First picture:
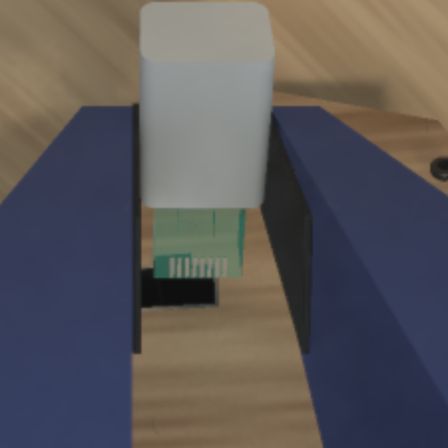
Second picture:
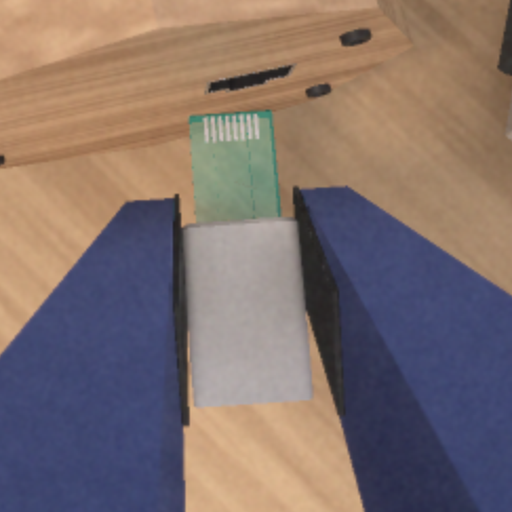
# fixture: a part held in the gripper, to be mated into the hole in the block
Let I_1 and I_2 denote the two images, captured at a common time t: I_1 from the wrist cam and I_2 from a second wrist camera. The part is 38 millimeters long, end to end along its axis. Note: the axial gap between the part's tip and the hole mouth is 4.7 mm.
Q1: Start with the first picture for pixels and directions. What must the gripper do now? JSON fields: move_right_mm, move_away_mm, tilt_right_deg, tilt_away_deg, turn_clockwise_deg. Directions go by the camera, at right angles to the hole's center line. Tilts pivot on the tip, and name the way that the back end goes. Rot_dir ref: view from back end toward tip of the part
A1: {"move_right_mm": -4.0, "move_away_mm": 0.5, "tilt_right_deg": -9, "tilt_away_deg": 1, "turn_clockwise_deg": 3}
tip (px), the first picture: (196, 259)
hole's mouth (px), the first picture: (171, 286)
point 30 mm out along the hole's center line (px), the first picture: (138, 121)
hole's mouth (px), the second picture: (249, 78)
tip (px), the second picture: (229, 116)
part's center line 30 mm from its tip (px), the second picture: (247, 335)
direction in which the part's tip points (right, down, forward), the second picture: [-0.07, -0.97, 0.25]
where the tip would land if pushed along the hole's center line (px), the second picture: (222, 85)
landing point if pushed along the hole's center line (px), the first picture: (200, 283)
